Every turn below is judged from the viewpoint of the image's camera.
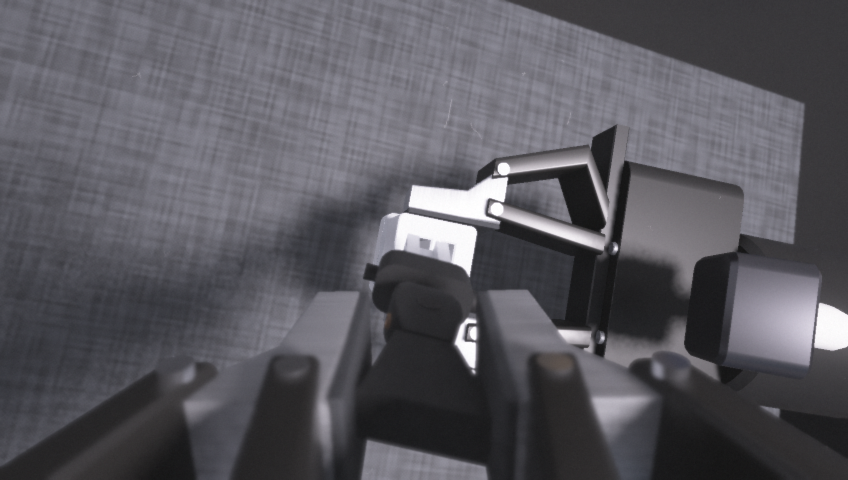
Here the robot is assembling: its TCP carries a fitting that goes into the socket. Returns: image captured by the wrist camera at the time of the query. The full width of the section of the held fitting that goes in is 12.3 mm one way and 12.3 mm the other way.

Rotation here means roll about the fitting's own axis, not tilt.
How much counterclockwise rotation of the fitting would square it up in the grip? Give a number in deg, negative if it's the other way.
16
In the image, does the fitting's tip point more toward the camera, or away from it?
away
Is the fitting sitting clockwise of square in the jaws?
yes
